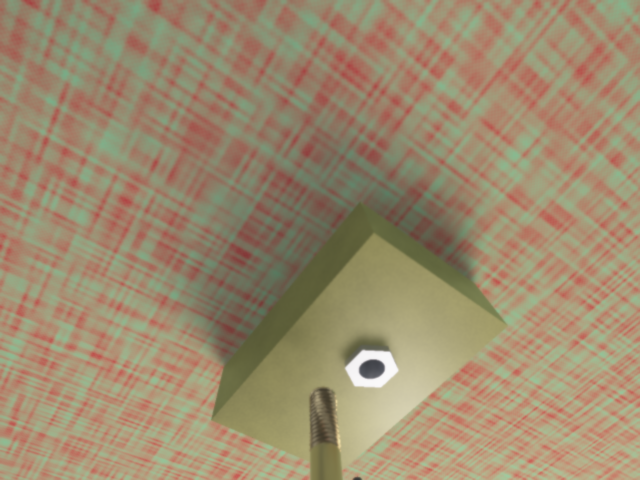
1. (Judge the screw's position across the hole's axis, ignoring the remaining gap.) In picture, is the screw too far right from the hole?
No
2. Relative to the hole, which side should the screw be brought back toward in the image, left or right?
Right
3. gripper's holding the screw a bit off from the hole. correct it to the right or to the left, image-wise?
to the right
